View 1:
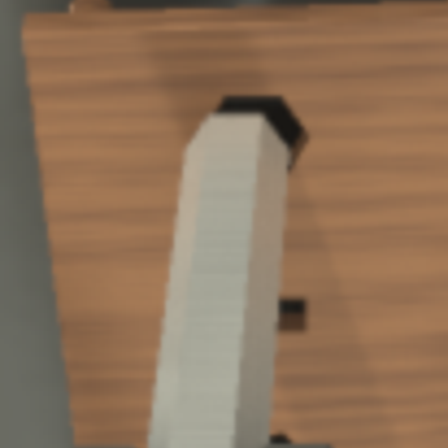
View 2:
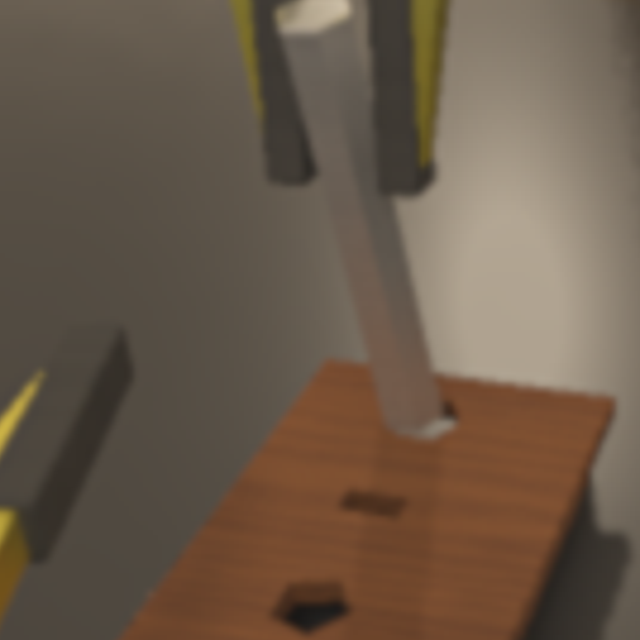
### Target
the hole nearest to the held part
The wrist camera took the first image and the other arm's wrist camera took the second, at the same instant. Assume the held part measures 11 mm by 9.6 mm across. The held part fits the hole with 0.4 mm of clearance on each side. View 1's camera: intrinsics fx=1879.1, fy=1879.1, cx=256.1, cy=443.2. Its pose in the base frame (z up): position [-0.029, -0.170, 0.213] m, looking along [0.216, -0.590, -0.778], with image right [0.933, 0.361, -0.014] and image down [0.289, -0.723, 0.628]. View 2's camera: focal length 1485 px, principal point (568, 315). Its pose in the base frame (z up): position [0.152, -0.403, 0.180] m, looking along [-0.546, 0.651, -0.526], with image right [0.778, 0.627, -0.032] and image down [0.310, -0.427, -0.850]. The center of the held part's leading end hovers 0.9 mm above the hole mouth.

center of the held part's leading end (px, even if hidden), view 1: (237, 148)
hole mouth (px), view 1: (254, 139)
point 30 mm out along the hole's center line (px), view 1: (249, 299)
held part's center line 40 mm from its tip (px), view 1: (210, 421)
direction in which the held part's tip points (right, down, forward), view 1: [0.06, -0.74, 0.68]
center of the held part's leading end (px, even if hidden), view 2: (413, 413)
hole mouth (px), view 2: (425, 417)
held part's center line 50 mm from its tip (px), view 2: (350, 160)
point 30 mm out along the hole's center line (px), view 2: (409, 259)
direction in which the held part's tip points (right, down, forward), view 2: [0.12, 0.77, 0.63]
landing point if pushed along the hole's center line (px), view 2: (413, 418)
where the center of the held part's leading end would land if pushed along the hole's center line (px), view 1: (237, 143)
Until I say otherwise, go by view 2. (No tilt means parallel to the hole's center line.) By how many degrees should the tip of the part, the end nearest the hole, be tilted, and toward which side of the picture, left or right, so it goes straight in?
6° to the left
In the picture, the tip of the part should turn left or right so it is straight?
left
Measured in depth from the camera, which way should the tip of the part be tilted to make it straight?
Toward the camera
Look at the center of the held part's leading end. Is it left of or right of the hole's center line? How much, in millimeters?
left, 1.9 mm
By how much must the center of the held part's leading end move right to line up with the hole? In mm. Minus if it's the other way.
+1.9
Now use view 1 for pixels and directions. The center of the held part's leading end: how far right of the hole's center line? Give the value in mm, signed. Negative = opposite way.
-1.8
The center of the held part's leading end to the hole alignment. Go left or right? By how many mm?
right, 1.8 mm
